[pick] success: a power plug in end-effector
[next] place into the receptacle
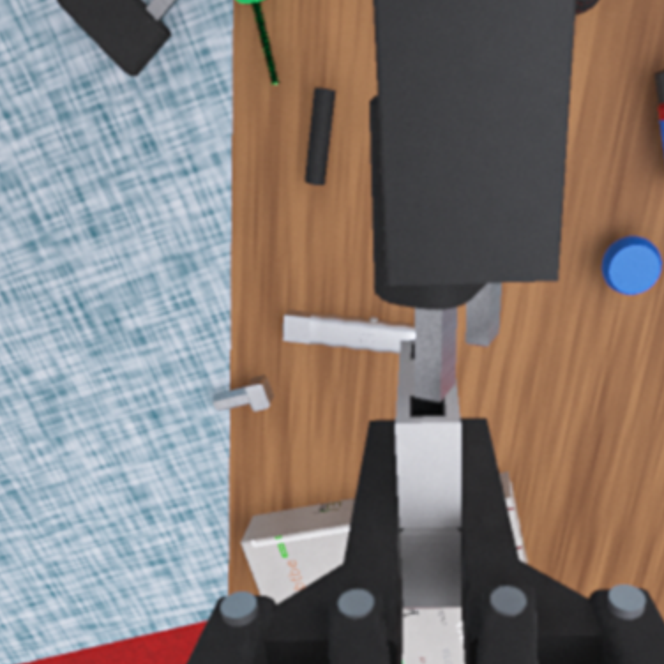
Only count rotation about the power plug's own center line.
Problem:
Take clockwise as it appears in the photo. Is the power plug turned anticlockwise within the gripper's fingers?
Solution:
No

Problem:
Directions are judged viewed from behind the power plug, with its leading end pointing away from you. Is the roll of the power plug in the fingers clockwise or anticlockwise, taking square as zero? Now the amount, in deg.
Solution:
Clockwise, 23 degrees

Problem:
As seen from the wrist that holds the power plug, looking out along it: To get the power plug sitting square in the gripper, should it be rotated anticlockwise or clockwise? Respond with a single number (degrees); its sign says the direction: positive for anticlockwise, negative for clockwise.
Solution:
23

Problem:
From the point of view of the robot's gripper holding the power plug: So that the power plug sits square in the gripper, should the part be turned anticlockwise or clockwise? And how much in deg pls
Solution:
Anticlockwise, 23 degrees
